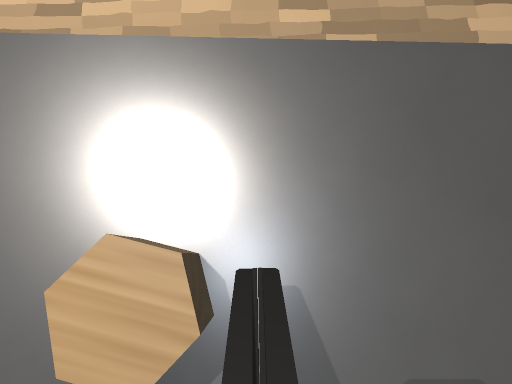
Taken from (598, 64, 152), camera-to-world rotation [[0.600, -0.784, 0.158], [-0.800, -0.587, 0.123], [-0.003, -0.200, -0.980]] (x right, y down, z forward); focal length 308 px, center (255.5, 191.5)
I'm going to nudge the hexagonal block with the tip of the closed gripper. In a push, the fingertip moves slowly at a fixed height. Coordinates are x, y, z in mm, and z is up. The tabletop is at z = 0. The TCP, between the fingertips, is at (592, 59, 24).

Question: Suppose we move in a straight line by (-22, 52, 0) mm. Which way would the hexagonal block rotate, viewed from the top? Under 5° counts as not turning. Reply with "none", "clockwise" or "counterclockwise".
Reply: counterclockwise
